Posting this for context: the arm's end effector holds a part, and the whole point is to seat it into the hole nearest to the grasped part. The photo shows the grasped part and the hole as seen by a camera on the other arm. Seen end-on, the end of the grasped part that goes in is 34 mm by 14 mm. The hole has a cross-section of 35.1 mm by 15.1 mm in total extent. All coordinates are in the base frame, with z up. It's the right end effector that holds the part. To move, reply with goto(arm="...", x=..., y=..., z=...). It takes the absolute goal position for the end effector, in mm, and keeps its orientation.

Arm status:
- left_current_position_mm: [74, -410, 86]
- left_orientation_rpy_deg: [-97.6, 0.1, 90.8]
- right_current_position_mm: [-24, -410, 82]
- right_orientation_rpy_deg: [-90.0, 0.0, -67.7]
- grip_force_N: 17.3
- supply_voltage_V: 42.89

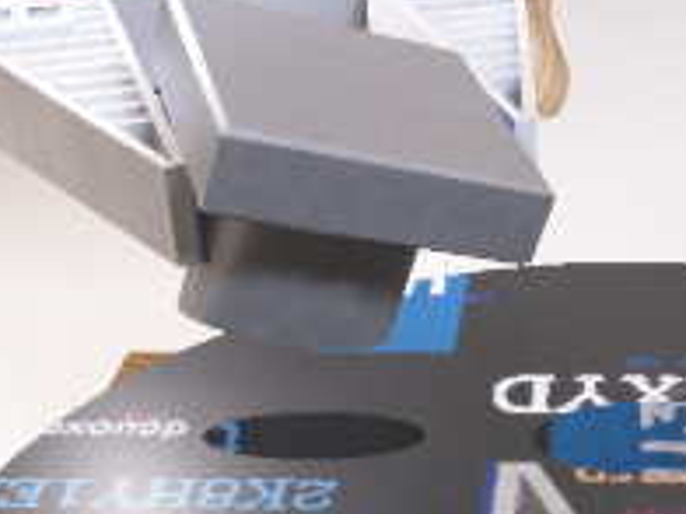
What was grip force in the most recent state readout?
17.3 N
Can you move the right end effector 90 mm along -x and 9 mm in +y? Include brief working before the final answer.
Now at [-24, -410, 82]
Move by [-90, 9, 0]
x: -24 - 90 = -114
y: -410 + 9 = -401
z: 82 + 0 = 82
Final answer: goto(arm="right", x=-114, y=-401, z=82)
